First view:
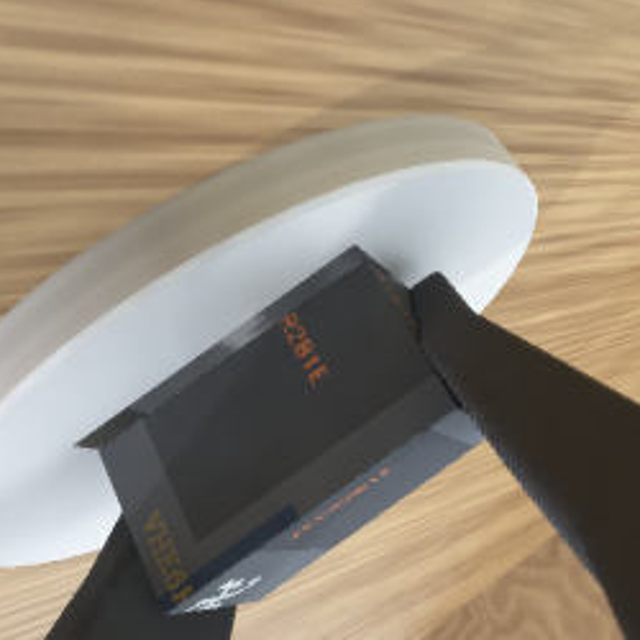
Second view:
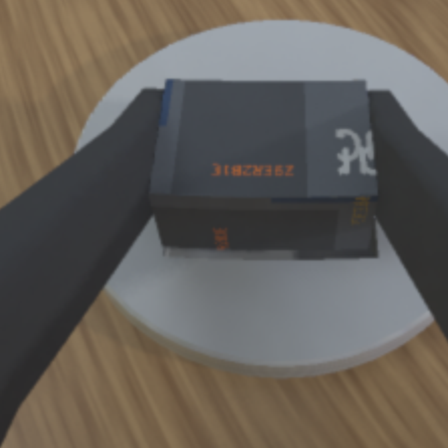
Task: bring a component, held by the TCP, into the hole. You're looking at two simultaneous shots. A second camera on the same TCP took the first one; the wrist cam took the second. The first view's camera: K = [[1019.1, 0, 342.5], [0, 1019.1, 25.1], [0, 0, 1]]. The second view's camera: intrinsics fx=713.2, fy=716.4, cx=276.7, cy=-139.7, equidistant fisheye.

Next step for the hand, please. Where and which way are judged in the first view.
Move the component 1 mm left. Then guide it straight in.
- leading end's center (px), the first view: (272, 369)
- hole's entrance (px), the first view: (259, 362)
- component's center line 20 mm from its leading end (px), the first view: (336, 492)
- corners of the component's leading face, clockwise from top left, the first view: (97, 449), (365, 258), (419, 302), (194, 462)
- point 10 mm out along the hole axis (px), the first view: (290, 421)
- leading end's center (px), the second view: (265, 193)
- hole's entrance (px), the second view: (271, 197)
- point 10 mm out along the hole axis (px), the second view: (270, 175)
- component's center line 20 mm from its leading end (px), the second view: (264, 144)
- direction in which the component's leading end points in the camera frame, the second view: [0.00, 0.86, 0.51]
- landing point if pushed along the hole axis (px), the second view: (265, 197)
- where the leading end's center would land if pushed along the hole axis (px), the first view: (266, 358)

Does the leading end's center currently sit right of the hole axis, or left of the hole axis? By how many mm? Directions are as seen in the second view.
left, 1 mm

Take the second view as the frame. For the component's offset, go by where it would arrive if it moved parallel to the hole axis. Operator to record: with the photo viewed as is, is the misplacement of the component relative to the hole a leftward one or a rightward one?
Leftward
